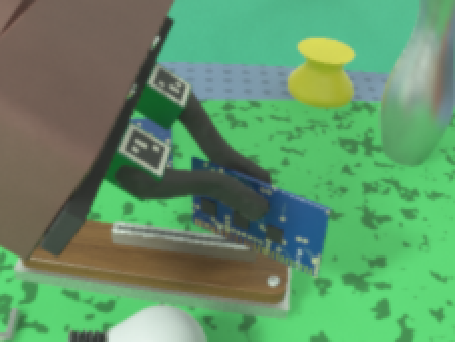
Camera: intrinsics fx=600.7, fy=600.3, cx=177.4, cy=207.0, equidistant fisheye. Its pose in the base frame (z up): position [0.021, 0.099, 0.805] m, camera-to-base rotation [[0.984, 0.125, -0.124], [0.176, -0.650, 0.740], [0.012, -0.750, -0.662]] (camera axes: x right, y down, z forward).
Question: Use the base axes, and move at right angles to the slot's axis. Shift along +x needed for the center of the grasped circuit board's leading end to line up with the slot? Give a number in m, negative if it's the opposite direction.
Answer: -0.0279
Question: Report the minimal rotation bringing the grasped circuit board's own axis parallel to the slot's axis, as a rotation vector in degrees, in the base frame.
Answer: [-1, 2, 0]
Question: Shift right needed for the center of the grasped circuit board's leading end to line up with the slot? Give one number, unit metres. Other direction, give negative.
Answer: -0.0274
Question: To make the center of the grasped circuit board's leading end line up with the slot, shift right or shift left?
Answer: Left
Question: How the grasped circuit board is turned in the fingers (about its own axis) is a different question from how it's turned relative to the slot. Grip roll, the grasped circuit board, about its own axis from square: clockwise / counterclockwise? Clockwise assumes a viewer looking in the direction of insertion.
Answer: Clockwise
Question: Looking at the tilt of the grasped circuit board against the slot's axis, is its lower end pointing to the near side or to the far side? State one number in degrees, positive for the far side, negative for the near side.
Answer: 1
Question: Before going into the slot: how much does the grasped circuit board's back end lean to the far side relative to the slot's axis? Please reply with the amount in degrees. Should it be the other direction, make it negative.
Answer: -1
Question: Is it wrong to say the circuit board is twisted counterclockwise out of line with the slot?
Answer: Yes
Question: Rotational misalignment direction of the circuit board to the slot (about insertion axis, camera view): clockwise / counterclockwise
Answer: clockwise
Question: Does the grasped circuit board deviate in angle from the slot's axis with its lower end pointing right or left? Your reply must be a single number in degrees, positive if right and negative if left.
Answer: 2
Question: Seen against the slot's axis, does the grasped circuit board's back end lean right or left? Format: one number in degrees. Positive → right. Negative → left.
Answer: -2
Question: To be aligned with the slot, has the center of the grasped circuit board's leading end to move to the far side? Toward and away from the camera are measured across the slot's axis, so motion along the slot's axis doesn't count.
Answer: Yes
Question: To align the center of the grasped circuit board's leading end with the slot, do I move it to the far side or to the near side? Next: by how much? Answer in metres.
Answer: Far side, 0.0083 m
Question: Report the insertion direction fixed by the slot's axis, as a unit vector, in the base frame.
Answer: [0.00, 0.00, -1.00]
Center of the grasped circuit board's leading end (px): x=253, y=249
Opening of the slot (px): x=184, y=235
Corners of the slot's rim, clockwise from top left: x=118, y=224, x=252, y=242, x=252, y=246, x=117, y=228
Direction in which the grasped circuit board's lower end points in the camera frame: [0.03, 0.74, 0.67]
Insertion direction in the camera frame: [-0.01, 0.75, 0.66]
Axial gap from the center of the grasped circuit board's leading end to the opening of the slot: 0.0037 m
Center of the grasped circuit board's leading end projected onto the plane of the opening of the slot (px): x=252, y=255
